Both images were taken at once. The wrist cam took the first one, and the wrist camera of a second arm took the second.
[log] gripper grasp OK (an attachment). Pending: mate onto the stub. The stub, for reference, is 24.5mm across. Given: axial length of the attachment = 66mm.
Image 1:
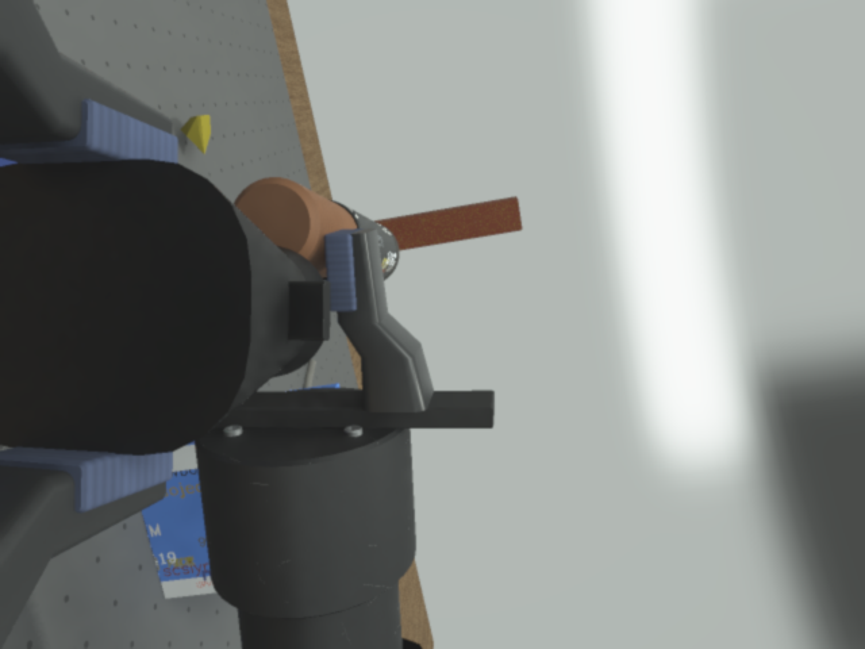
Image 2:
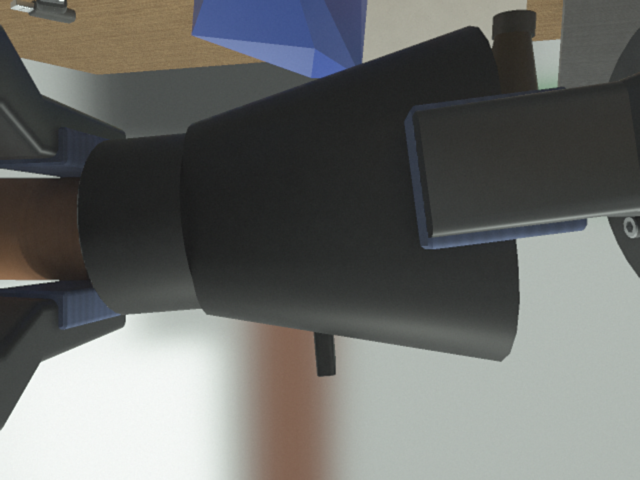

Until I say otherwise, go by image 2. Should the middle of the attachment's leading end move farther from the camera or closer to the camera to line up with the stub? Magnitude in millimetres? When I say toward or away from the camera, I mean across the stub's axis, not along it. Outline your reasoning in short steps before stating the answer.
Image 2: leading end at (122, 227), stub at (154, 228)
Image 1: leading end at (268, 311), stub at (271, 224)
Let g be the gap along the axis, d the offset away from image 2's camera, and s the offset downward in image 2
s ≈ -0.3 mm
In image 2 it looks -5.7 mm out along the axis: 0.92 g + 0.38 d = -5.7
In image 1 it looks 21.0 mm across the axis (down is positive): -0.95 d - 0.32 s = 21.0
Solving: g = 2.9 mm, d = -22.0 mm
=> farther, 22.0 mm

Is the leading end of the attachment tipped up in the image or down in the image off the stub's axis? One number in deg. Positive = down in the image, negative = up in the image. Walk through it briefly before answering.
Leading end at (122, 227)
50 mm back along its center line: (385, 205)
If it were straight, that would be at (387, 227)
The difference has a component of 22.8 px up in the image
At about 5.38 px/mm, that's 22.8 / 5.38 = 4.2 mm
Its rear end leans asin(4.2 / 50) = 5° that way, so its leading end points down in the image
=> 5

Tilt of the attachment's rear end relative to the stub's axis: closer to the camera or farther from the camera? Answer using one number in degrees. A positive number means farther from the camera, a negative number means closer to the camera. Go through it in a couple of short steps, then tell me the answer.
If it were straight, the attachment would be seen about 64° from end-on
It's seen about 66° from end-on
Its rear end leans 66 - 64 = 2° farther from the camera, so its leading end points closer to the camera
=> 2
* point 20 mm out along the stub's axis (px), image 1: (238, 214)
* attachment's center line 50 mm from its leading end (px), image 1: (140, 307)
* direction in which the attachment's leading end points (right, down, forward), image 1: [0.20, 0.01, 0.98]
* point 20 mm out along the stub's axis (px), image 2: (238, 228)
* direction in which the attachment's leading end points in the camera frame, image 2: [-1.00, 0.08, 0.02]
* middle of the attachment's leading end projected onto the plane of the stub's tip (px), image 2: (106, 227)
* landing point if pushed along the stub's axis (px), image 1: (272, 311)
